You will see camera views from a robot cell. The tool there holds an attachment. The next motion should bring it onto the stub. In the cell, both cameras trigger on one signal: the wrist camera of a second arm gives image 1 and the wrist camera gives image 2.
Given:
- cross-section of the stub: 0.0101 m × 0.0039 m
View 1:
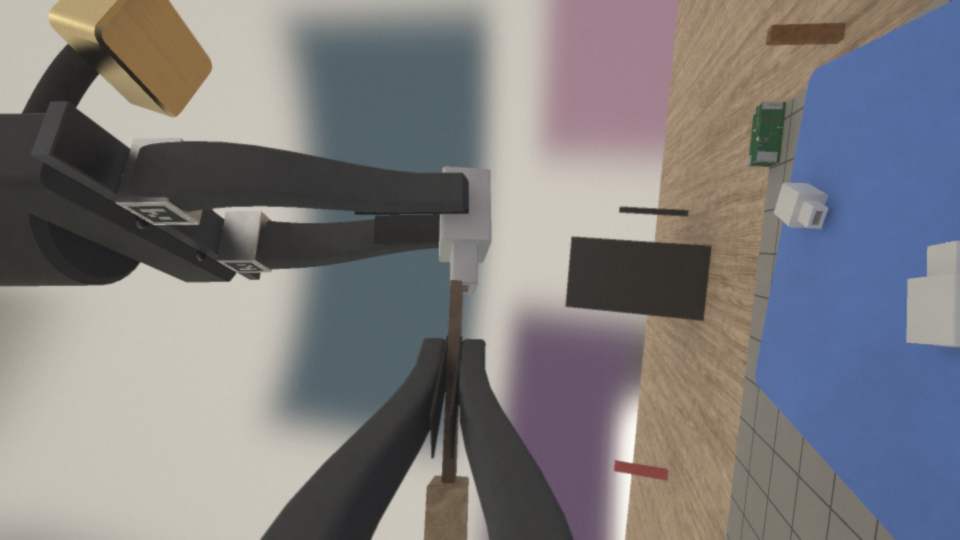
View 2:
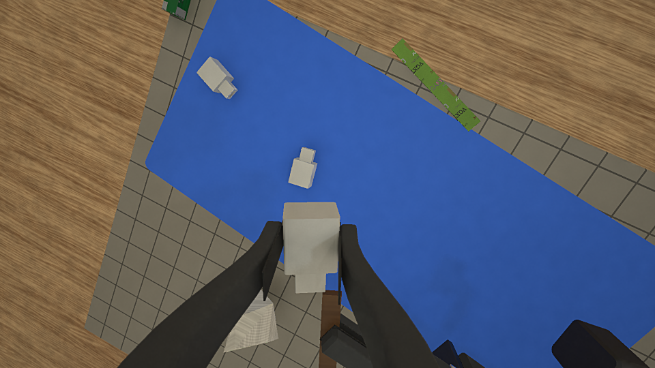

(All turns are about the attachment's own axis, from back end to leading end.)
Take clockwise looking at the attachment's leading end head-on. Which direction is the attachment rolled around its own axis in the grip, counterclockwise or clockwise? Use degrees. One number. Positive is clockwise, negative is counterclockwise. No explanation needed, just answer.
8
